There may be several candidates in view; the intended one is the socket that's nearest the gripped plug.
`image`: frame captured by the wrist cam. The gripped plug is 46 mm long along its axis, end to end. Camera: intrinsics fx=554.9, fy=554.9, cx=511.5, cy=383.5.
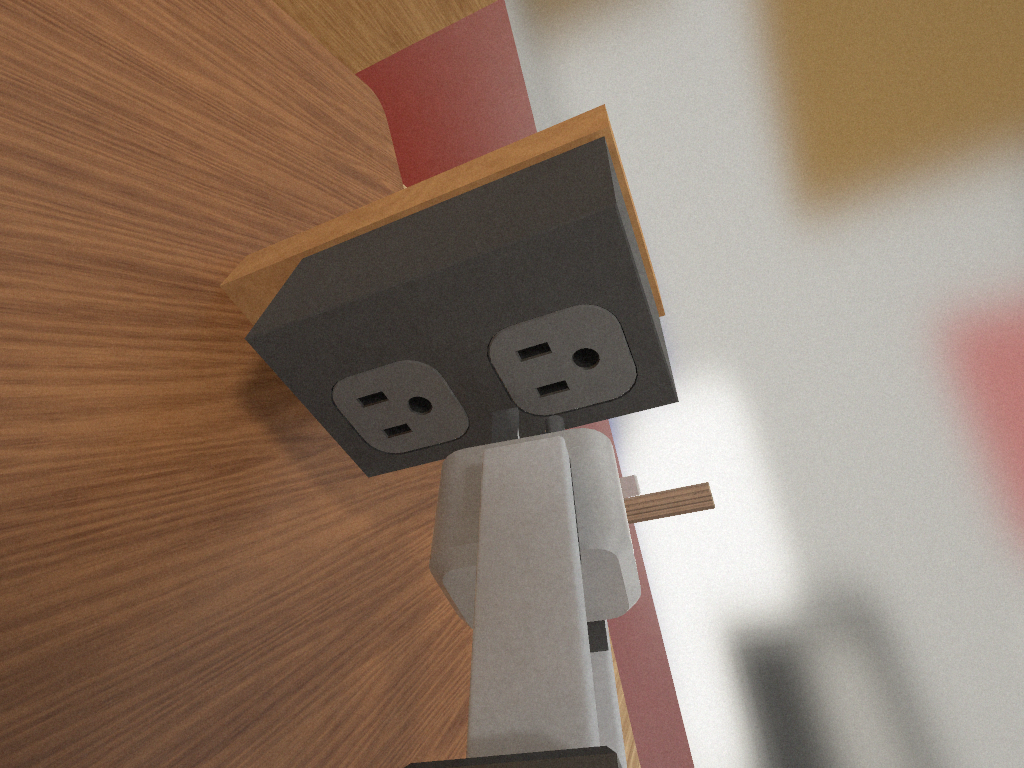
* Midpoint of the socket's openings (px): [562, 365]
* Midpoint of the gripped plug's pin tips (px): [531, 424]
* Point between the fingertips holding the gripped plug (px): [547, 512]
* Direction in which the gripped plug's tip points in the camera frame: [0.00, -0.64, 0.77]
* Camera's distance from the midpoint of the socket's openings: 13.7 cm
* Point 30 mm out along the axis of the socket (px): [562, 458]
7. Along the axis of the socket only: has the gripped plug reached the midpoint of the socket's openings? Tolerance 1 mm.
No
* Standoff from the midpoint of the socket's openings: 7 mm
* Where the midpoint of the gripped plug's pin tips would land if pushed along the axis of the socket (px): [532, 406]
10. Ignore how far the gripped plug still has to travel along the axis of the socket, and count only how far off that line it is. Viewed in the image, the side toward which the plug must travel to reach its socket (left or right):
Right
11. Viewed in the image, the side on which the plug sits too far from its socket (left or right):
Left
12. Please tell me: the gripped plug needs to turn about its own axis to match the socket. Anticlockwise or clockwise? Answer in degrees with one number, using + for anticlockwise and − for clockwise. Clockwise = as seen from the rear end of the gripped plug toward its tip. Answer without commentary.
9
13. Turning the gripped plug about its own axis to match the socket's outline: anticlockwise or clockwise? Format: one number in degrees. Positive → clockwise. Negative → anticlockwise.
-9
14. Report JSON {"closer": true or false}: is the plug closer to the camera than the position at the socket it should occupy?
{"closer": false}
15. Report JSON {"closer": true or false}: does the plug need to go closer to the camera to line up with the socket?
{"closer": true}
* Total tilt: 4 deg
